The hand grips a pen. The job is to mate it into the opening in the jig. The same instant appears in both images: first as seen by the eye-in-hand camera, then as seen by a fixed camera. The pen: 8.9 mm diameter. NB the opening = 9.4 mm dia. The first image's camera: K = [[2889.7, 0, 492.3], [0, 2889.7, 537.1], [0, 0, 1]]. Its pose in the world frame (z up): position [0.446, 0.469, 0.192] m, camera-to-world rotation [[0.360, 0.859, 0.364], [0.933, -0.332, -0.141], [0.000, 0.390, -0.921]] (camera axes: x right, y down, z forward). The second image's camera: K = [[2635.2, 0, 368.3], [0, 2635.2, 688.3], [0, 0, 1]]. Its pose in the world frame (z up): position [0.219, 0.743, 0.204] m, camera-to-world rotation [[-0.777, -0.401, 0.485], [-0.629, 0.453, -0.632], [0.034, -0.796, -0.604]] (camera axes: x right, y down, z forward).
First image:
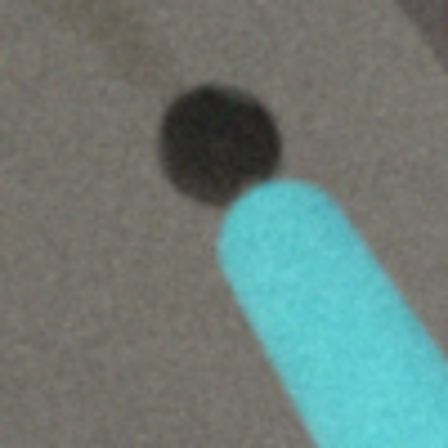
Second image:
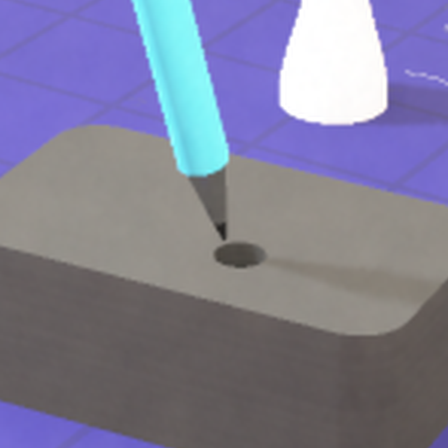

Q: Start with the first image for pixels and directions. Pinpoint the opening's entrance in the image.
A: (218, 146)

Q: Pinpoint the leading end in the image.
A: (245, 181)

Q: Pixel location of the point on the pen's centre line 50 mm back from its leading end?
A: (390, 416)

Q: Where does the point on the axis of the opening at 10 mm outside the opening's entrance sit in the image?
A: (206, 184)

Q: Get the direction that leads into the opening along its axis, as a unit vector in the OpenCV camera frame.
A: [0.00, -0.39, 0.92]

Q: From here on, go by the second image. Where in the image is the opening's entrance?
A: (239, 254)

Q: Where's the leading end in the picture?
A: (224, 239)

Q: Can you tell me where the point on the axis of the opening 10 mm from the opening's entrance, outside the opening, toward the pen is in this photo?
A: (240, 203)

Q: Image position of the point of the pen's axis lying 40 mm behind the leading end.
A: (171, 39)

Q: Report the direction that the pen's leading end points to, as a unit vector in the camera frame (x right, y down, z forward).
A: [0.18, 0.71, 0.69]

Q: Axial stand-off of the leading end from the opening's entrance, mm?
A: 2.7 mm

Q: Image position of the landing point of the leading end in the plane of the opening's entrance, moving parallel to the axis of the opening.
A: (224, 252)

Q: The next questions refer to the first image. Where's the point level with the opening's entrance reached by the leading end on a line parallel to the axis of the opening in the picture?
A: (247, 171)

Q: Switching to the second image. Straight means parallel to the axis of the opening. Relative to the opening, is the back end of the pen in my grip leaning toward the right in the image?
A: No

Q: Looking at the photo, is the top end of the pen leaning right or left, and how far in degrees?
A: Left, 13°

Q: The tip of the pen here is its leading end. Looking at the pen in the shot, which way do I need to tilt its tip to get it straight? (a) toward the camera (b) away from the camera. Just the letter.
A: a

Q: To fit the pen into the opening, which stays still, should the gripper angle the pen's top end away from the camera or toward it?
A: Angle the top end 7 degrees away from the camera.
